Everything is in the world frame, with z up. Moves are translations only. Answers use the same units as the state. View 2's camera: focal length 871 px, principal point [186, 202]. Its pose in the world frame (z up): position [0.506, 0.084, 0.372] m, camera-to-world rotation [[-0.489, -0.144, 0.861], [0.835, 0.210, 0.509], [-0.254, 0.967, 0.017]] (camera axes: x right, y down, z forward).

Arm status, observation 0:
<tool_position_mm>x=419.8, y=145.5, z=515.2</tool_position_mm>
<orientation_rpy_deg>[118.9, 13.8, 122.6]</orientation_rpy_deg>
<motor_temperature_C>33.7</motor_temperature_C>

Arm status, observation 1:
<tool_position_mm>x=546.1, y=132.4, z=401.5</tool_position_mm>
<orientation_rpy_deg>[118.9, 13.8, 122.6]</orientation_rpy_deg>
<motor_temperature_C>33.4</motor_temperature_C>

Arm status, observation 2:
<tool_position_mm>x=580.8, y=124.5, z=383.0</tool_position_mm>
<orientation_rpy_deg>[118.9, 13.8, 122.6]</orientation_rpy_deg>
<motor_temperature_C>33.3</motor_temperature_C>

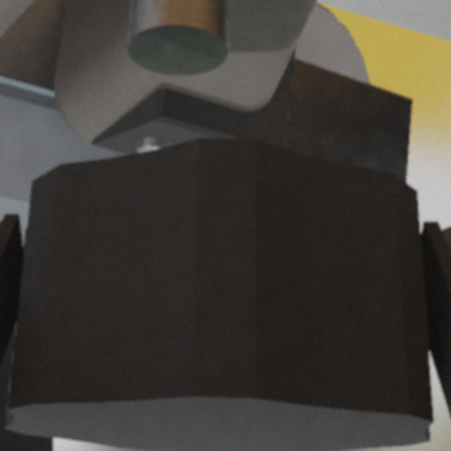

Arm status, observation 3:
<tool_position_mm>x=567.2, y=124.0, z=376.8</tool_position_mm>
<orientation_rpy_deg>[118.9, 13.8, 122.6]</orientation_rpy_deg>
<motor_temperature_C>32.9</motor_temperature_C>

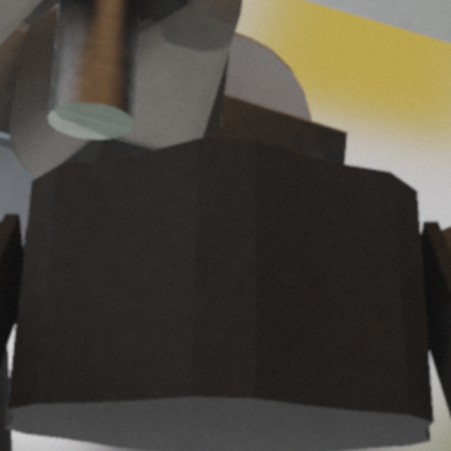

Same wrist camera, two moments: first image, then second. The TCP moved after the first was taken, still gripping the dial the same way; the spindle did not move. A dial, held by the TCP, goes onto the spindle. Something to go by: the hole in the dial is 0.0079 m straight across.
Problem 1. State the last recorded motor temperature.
32.9 C
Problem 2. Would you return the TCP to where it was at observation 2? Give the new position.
x=580.8, y=124.5, z=383.0
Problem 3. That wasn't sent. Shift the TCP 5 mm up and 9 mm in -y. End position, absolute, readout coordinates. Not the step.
x=567.2, y=115.0, z=381.8
